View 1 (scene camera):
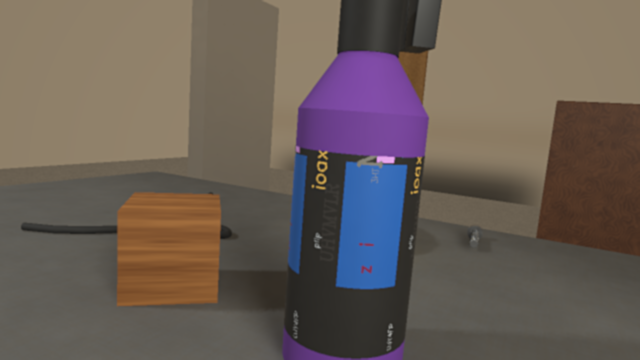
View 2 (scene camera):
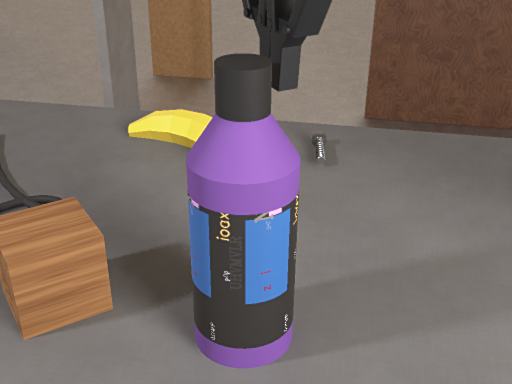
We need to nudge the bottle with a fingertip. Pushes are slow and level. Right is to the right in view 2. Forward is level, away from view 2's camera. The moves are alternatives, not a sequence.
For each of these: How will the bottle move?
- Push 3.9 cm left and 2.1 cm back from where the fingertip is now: It starts to tip over.
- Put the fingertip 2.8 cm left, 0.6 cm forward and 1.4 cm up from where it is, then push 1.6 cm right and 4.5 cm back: It starts to tip over.
